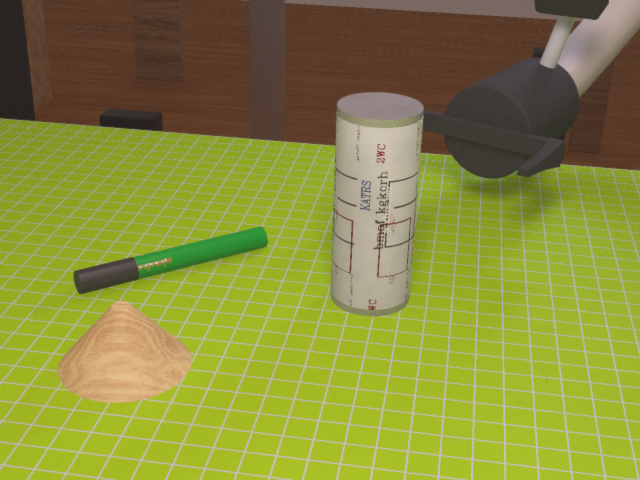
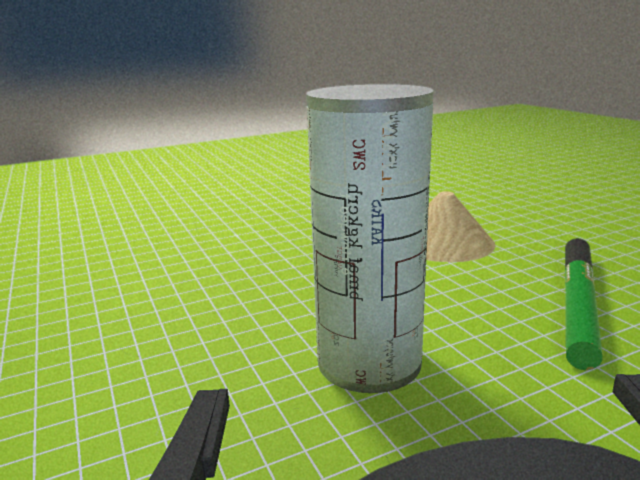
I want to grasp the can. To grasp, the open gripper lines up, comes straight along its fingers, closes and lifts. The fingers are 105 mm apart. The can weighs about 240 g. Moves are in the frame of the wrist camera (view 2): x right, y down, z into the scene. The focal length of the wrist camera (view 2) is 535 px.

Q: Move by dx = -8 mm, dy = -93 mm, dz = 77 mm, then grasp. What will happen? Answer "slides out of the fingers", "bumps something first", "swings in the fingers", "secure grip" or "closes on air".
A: secure grip

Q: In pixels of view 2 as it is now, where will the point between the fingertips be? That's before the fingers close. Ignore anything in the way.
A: [367, 116]

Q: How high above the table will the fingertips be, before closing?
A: 124 mm
